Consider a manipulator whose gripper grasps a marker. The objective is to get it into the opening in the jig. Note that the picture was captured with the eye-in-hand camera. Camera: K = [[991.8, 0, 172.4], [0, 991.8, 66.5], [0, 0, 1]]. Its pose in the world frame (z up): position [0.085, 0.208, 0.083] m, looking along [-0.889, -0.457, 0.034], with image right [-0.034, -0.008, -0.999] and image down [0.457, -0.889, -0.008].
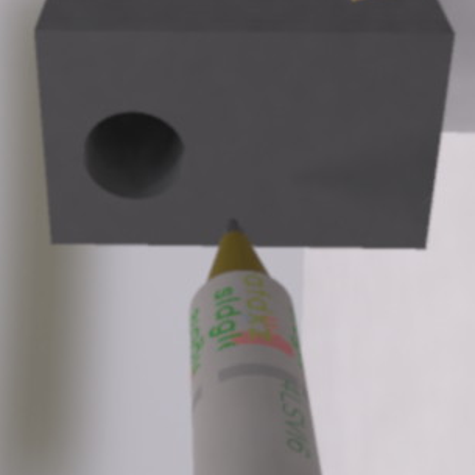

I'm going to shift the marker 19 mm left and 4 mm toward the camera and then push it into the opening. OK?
No. Swing the marker's rear end 2.1 degrees left, pivoting on its leading end. Then make that move, and push it straight in.

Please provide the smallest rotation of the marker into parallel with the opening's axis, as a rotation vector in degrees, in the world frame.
[0, -2, -1]

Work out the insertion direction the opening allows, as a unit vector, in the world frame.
[-1.00, 0.00, 0.00]

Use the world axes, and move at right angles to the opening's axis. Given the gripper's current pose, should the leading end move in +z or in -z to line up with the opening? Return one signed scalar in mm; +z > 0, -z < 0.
18

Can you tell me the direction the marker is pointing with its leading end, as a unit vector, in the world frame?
[-1.00, -0.02, 0.04]

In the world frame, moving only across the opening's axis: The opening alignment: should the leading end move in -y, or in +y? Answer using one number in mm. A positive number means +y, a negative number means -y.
5

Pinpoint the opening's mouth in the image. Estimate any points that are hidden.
[134, 156]

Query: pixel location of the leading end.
[232, 222]

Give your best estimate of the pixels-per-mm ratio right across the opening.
5.3

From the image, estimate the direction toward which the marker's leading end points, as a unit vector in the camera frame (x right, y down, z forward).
[0.00, -0.44, 0.90]

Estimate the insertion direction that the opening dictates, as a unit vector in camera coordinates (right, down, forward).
[0.03, -0.46, 0.89]

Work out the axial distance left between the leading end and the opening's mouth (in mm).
14 mm

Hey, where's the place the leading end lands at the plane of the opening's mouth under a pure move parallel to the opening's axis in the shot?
[231, 179]

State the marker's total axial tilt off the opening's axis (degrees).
2.3 degrees
